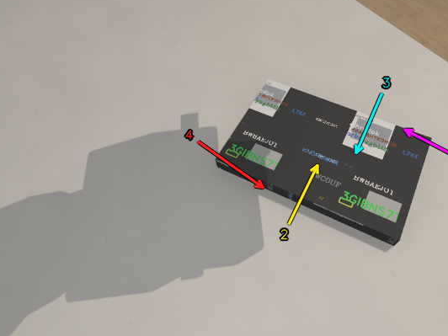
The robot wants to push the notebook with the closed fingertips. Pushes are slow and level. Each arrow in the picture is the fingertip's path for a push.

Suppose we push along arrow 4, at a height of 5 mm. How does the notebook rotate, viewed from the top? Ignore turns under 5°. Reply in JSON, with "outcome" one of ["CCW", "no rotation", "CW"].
{"outcome": "CCW"}
